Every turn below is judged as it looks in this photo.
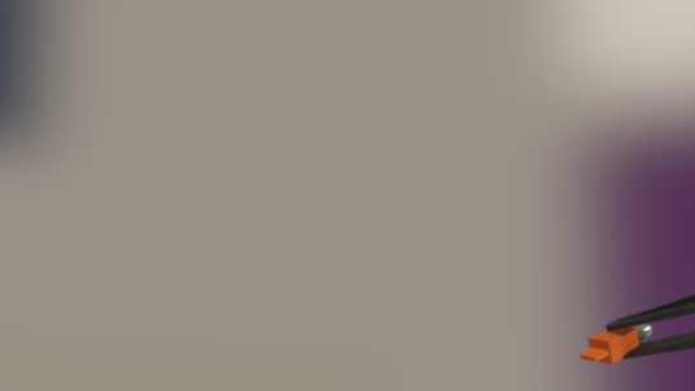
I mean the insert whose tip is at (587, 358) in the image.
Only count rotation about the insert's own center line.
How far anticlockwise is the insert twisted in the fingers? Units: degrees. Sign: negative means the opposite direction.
-20.0

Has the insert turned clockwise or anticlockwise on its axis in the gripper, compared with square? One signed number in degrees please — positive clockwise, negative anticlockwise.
+20.0

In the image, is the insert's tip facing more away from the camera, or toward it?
toward
